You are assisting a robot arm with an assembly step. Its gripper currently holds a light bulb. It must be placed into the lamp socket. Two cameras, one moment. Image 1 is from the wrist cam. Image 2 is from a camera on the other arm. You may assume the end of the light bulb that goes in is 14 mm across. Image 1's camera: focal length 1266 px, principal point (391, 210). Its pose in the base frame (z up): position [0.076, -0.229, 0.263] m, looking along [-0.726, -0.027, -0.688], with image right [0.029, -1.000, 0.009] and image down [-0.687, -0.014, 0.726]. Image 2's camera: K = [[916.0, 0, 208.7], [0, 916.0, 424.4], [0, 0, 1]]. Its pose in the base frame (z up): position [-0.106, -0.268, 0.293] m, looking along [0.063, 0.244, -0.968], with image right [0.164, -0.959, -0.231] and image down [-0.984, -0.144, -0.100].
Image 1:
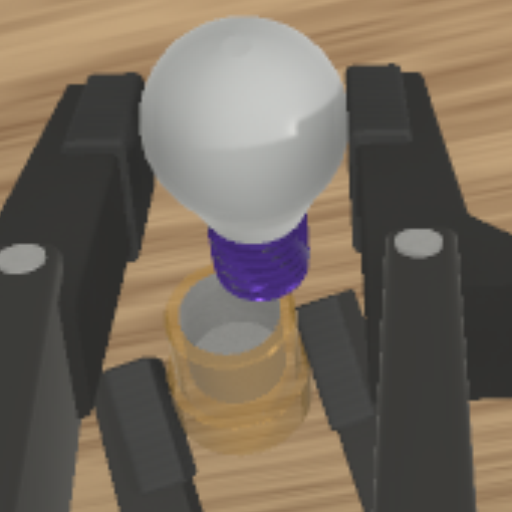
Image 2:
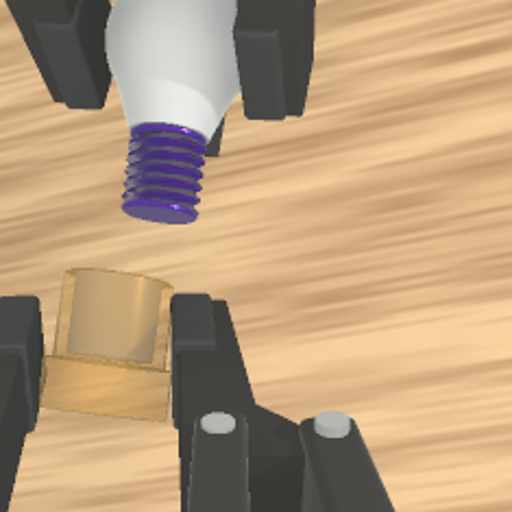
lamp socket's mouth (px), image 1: (229, 311)
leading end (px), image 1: (262, 264)
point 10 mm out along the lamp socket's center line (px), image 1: (223, 272)
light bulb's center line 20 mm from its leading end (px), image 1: (251, 173)
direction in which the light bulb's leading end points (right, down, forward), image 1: [-0.01, 0.63, 0.78]
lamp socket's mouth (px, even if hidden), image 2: (119, 279)
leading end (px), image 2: (159, 215)
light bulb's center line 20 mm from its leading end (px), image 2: (173, 101)
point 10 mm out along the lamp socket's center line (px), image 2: (126, 222)
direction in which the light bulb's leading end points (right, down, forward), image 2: [-0.13, 0.99, 0.01]
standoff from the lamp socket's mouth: 11.7 mm
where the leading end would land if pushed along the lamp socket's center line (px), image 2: (150, 282)
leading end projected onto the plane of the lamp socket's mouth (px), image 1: (267, 310)
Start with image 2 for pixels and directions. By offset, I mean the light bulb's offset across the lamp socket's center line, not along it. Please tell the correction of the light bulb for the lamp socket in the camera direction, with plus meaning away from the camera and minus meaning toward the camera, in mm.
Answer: +1.8 mm
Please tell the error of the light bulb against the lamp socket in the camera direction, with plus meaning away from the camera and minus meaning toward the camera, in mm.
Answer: -1.8 mm
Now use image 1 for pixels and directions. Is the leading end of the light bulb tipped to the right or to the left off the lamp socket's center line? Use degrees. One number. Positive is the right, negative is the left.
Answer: 0
